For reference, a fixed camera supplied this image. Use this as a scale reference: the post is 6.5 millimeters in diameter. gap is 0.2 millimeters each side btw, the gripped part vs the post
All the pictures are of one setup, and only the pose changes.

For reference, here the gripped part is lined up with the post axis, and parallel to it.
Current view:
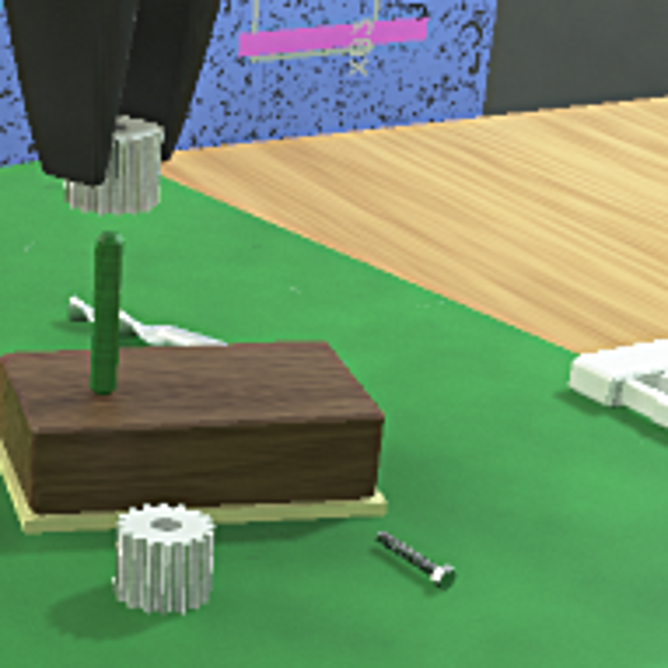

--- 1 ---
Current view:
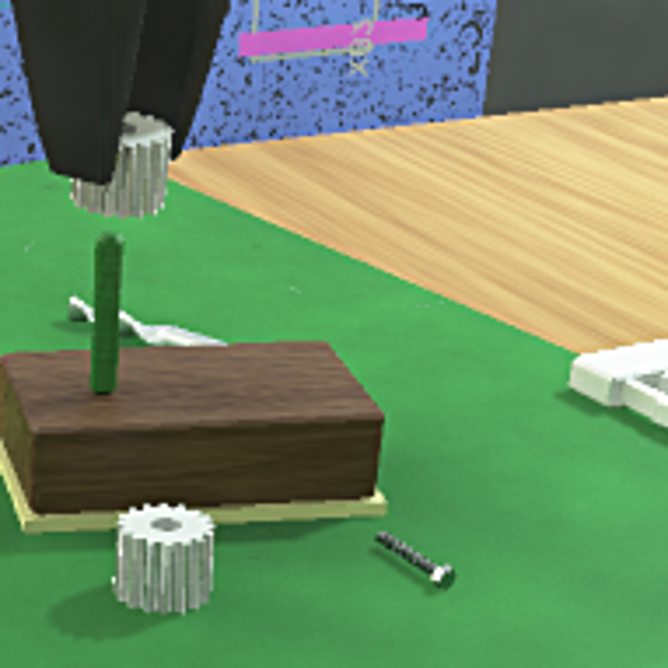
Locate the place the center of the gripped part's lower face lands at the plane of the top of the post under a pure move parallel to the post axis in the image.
[115, 235]

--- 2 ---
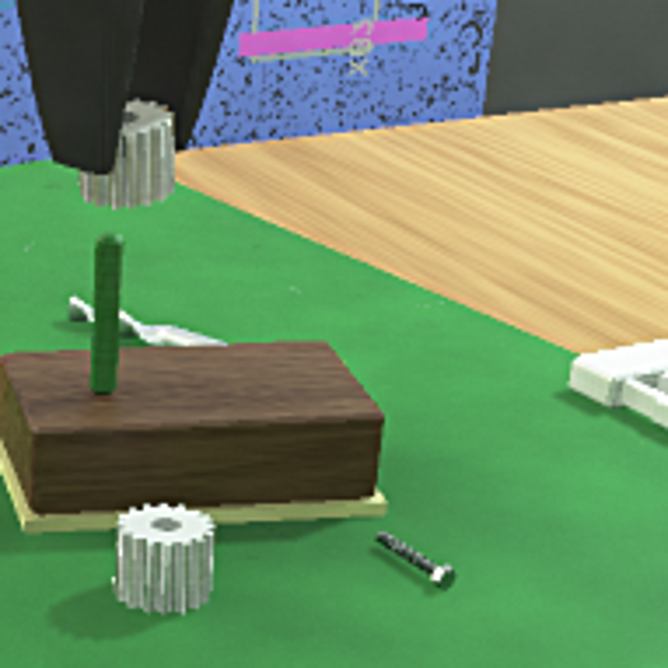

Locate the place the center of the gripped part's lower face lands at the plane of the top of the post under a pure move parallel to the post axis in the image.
[125, 237]
